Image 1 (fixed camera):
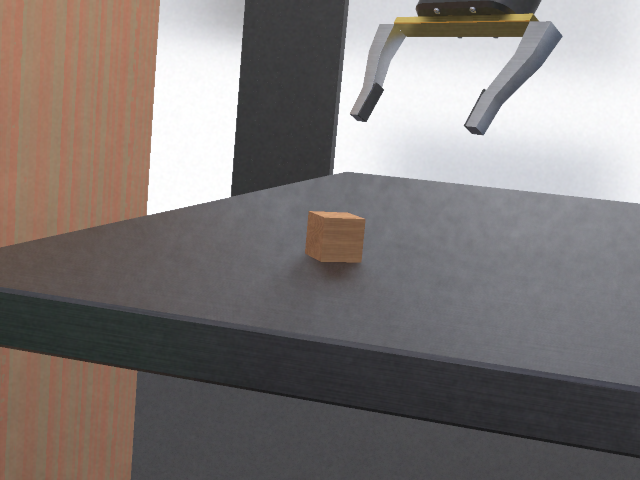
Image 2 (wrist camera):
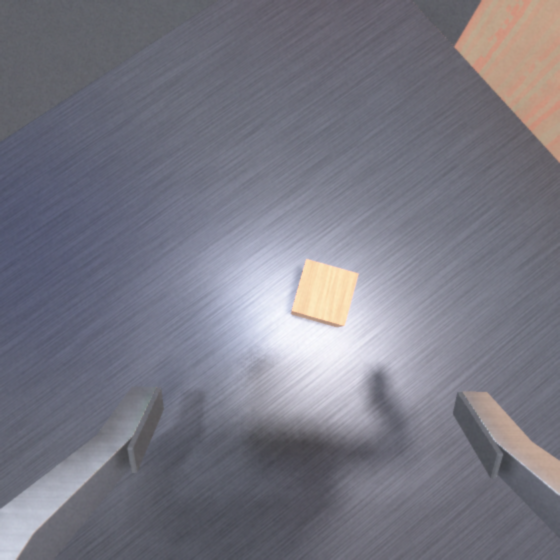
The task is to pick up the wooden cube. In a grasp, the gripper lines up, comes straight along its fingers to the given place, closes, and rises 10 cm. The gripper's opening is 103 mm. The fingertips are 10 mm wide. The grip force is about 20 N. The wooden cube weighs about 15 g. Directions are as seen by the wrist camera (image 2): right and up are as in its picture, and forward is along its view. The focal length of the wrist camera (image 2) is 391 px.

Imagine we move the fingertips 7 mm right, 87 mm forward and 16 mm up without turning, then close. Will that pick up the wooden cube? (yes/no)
no

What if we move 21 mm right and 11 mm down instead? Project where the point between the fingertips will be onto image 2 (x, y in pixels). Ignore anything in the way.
[367, 431]

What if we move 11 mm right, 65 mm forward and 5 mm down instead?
[320, 371]

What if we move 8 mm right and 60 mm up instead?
[331, 230]
